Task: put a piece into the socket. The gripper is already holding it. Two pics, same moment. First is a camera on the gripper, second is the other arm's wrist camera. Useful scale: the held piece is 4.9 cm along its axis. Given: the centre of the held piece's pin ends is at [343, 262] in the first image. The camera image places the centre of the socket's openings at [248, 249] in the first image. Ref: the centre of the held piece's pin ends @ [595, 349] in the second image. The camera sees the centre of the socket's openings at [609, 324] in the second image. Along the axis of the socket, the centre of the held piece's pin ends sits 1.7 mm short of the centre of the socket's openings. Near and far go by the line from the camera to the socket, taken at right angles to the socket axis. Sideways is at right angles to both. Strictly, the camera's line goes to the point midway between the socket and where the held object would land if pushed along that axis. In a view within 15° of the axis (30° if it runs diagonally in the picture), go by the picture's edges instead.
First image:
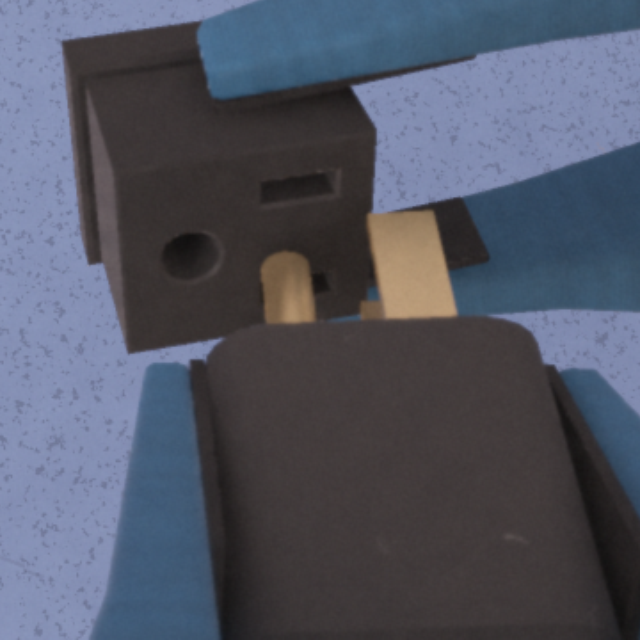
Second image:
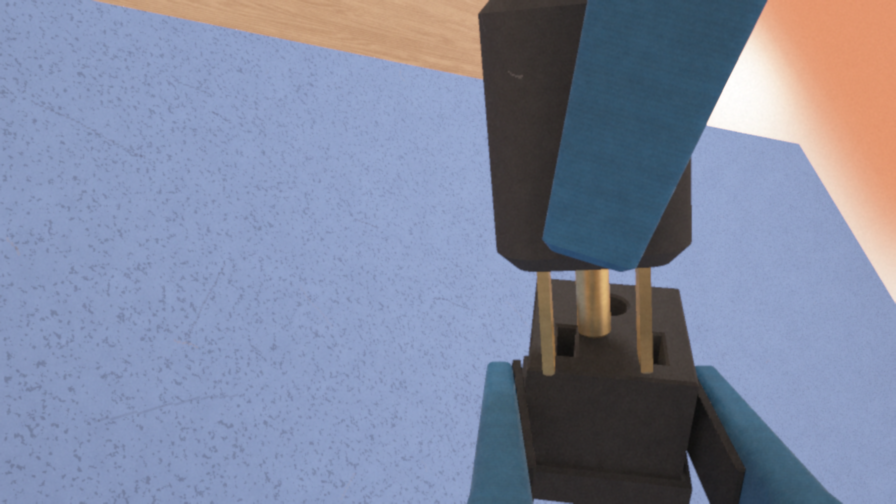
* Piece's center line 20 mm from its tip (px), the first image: [368, 422]
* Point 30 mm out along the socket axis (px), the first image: [339, 469]
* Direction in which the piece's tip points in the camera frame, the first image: [-0.01, -0.69, 0.73]
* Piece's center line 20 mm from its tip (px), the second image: [589, 212]
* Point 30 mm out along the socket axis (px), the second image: [631, 137]
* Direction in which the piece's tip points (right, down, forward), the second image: [0.09, 0.95, 0.29]
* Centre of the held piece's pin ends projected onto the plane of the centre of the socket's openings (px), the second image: [594, 359]
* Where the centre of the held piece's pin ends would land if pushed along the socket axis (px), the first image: [338, 252]
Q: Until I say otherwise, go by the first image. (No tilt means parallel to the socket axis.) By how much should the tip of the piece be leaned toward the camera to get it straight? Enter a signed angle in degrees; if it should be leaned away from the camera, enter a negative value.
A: -3.2°
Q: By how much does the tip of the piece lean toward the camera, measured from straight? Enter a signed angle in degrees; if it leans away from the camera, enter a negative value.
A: 3.2°
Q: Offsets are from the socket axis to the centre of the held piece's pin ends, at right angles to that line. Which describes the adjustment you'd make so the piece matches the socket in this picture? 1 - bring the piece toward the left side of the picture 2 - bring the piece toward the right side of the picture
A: 1
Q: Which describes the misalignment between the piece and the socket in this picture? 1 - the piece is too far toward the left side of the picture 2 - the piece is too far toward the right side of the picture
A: 2
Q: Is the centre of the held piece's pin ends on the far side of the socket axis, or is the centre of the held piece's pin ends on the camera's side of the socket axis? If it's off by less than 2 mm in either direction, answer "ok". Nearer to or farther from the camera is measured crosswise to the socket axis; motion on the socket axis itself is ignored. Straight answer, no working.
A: Far side
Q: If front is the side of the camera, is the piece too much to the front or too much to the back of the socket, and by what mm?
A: Too much to the back, 5.3 mm.
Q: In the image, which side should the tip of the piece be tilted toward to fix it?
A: Left
